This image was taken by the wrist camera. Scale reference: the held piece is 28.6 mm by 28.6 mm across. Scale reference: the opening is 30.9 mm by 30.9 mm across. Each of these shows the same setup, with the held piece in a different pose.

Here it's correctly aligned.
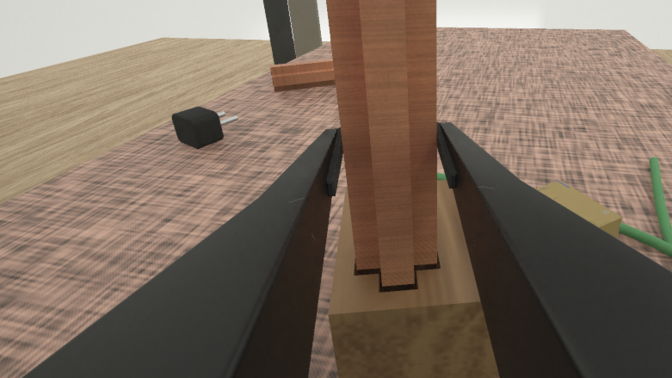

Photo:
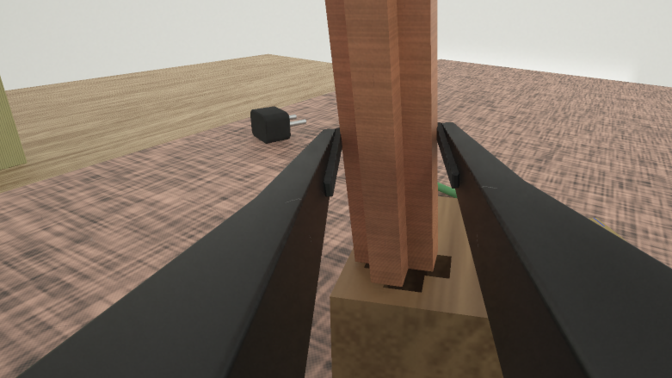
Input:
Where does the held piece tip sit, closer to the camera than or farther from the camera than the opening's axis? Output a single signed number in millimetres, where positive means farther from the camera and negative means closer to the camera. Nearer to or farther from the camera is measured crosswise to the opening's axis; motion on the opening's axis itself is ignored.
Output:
-0.2
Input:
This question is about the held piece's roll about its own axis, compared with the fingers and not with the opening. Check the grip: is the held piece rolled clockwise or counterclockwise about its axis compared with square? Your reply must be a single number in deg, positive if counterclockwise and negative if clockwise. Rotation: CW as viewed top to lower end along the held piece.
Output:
-17
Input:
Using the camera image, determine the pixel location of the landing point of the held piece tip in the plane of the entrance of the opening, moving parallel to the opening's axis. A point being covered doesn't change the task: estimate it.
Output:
(397,261)

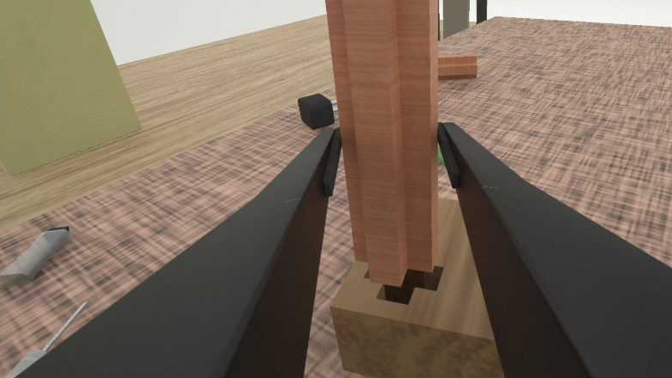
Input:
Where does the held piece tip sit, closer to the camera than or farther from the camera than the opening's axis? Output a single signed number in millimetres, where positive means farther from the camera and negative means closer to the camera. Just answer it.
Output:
-11.0
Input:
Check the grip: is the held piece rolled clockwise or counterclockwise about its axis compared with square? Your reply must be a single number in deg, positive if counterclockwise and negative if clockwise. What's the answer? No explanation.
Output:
-19
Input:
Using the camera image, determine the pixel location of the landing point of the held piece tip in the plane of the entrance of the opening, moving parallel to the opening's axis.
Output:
(400,293)

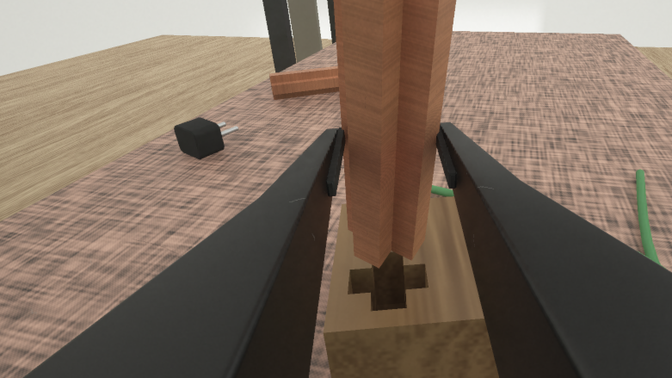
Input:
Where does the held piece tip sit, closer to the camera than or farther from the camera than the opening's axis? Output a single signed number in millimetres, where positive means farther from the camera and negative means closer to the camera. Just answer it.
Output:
7.2
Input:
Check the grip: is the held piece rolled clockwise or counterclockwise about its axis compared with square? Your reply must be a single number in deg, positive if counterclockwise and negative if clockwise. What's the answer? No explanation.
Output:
-32
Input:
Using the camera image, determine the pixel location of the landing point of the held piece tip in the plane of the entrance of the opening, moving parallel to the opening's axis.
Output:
(388,265)

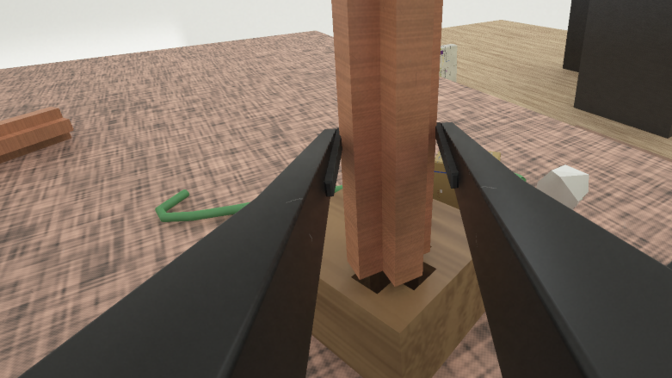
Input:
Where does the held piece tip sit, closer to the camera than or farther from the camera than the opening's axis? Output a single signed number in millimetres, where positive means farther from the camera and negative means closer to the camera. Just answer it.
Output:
-1.5
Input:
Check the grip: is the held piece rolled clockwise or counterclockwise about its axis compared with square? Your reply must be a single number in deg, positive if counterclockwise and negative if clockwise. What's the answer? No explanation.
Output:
27
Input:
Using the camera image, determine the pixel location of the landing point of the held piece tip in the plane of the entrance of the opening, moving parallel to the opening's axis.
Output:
(389,264)
